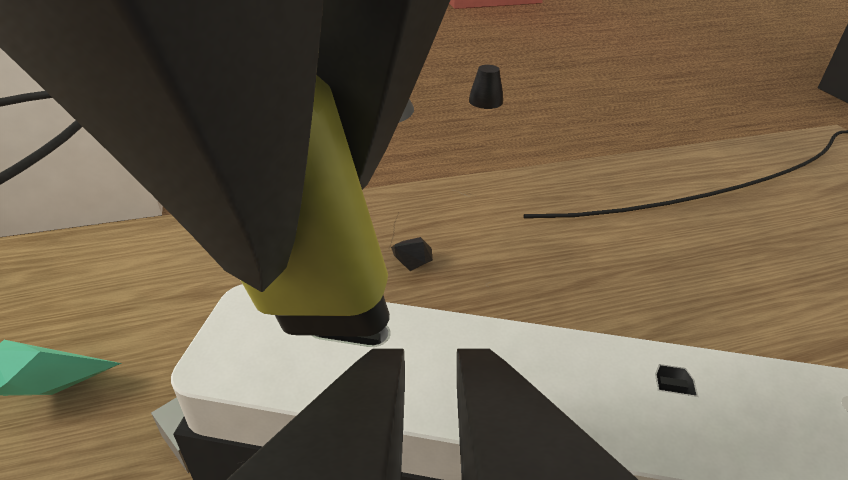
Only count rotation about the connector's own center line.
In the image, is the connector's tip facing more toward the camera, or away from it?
away

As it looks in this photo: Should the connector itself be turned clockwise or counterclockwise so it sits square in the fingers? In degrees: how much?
21.4 degrees clockwise

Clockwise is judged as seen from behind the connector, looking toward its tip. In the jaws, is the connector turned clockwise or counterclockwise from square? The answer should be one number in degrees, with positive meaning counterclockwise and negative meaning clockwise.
21.4

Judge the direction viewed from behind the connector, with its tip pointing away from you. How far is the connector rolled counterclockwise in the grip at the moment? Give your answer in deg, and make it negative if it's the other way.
21.4

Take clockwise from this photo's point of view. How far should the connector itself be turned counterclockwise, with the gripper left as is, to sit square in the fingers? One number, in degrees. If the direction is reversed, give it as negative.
-21.4
